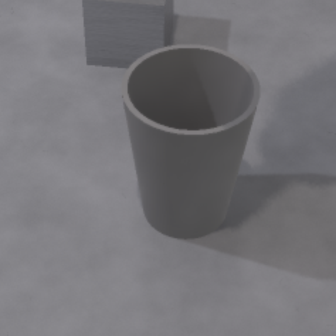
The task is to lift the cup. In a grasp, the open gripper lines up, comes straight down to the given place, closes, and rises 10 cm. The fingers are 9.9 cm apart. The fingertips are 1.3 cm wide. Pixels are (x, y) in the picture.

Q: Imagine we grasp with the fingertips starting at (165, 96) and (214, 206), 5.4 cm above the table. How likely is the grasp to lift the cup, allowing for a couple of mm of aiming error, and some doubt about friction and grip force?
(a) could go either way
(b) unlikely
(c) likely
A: c
